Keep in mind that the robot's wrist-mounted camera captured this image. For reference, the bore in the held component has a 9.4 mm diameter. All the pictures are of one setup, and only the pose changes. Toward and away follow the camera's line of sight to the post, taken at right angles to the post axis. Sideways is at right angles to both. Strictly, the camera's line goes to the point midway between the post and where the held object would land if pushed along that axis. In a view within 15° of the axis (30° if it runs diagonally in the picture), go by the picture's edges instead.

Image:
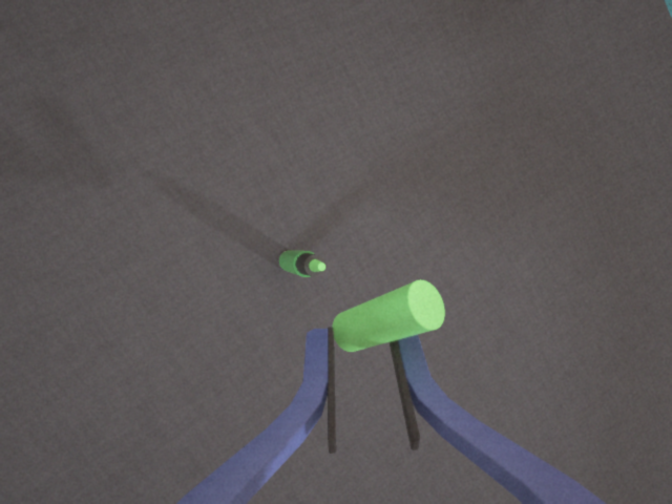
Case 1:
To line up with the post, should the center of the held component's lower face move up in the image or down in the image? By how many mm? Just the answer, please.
Up, 14.9 mm

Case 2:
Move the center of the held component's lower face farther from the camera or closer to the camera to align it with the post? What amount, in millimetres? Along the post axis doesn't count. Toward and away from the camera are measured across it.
Closer, 8.7 mm

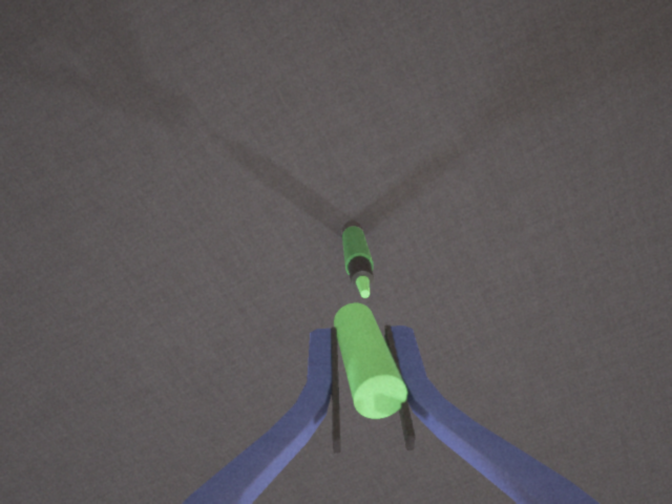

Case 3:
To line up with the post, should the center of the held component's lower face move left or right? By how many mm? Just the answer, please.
Right, 4.7 mm

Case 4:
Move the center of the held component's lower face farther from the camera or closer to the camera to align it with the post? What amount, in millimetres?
Closer, 1.0 mm

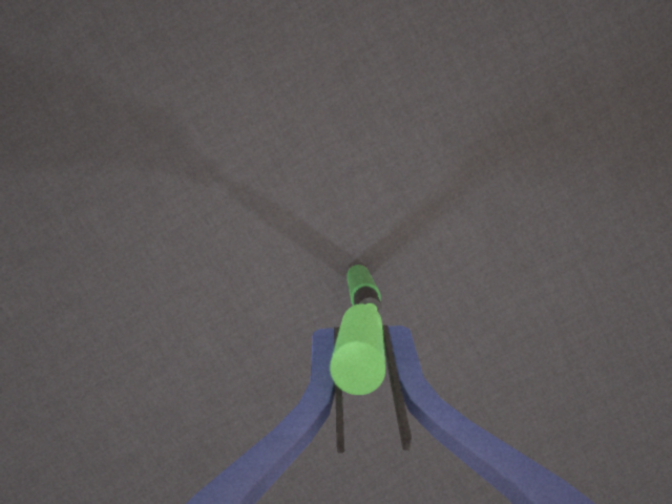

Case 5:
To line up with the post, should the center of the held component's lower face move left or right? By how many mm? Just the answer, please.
Right, 3.4 mm

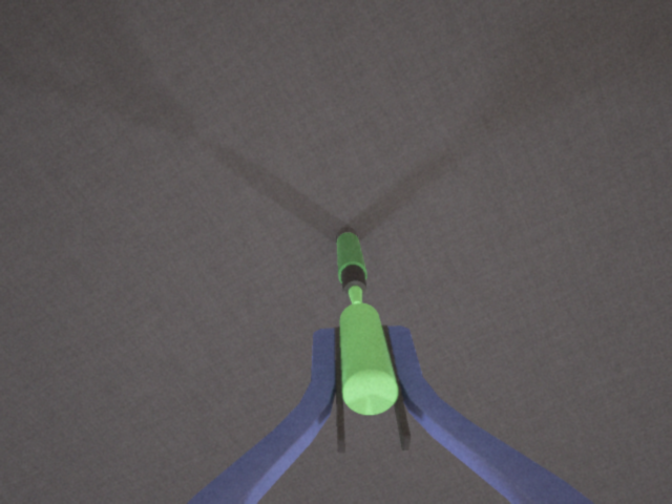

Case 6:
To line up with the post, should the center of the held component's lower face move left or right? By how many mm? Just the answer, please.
0.0 mm

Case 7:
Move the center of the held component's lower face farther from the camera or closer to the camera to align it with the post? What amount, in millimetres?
0.0 mm

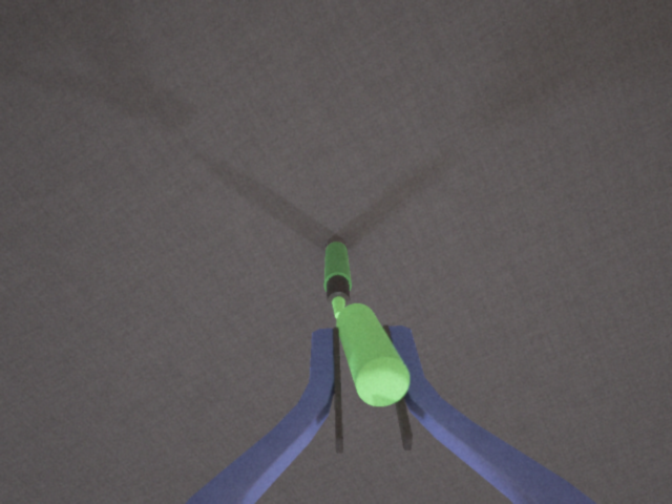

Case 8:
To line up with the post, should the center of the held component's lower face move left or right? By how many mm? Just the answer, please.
Left, 4.8 mm

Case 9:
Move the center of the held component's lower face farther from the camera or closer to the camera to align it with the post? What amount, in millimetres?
Farther, 5.0 mm

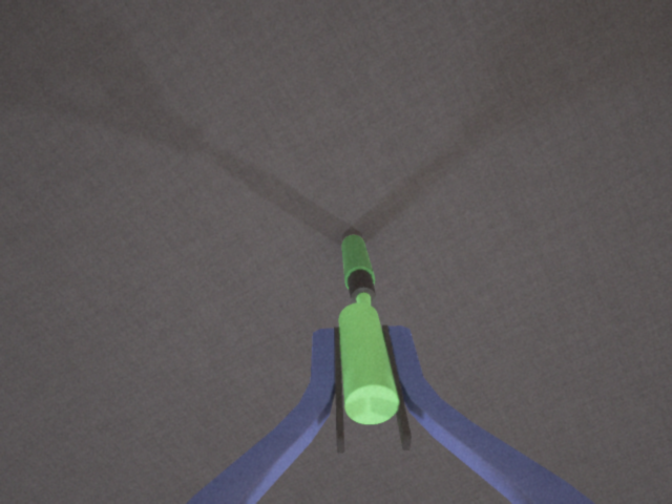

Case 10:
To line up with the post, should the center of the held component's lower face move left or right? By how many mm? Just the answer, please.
Right, 2.5 mm

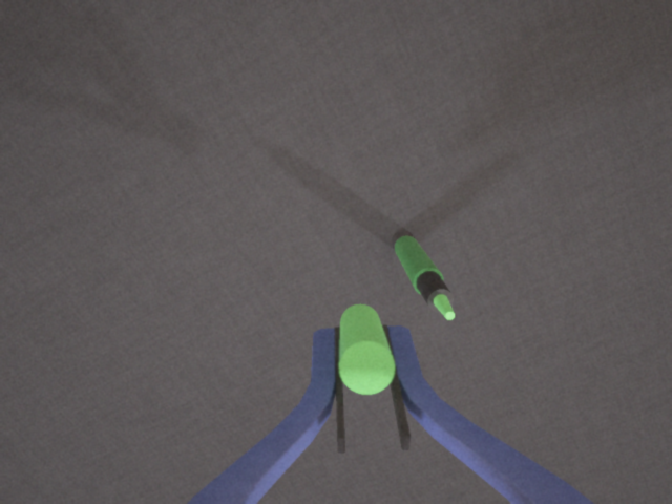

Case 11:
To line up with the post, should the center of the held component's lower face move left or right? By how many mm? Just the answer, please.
Right, 24.6 mm

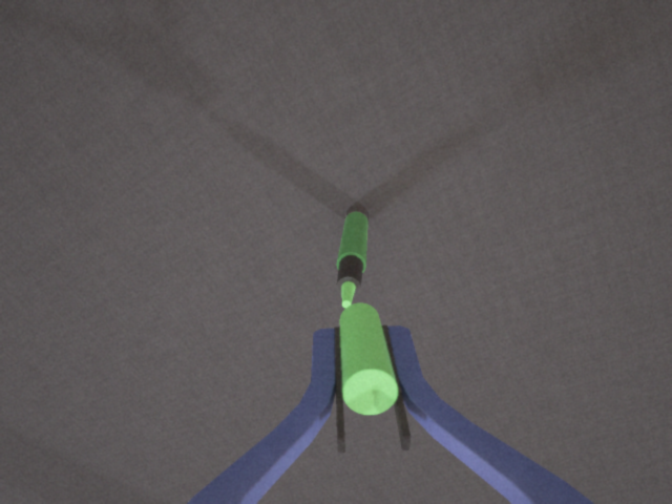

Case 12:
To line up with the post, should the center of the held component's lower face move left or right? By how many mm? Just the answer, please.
Left, 4.2 mm

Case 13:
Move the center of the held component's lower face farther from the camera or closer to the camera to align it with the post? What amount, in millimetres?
Farther, 1.1 mm
